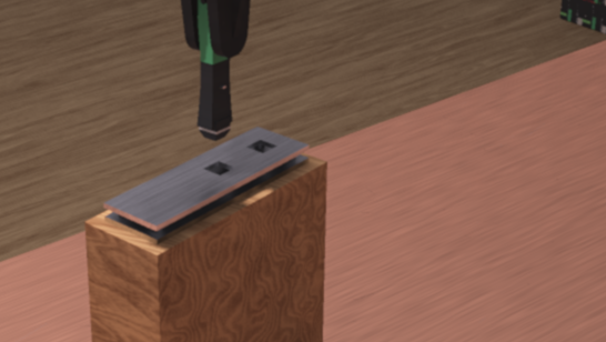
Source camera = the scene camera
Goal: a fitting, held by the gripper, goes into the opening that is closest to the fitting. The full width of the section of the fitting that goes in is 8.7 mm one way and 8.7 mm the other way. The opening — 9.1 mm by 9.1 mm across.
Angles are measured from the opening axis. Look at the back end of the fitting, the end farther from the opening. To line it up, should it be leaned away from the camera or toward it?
Toward it

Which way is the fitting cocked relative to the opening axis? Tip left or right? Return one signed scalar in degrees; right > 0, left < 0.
-1.1

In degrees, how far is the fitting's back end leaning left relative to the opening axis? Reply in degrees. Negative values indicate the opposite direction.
-1.1
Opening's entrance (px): (219, 168)
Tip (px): (214, 137)
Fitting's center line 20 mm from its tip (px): (215, 88)
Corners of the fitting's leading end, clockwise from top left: (204, 137), (213, 133), (224, 137), (215, 141)
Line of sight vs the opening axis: 63.4°
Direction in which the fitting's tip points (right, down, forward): [0.00, 0.93, 0.37]
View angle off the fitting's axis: 68.1°
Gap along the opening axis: 13.5 mm
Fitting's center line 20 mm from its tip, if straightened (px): (214, 90)
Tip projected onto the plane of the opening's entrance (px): (215, 168)
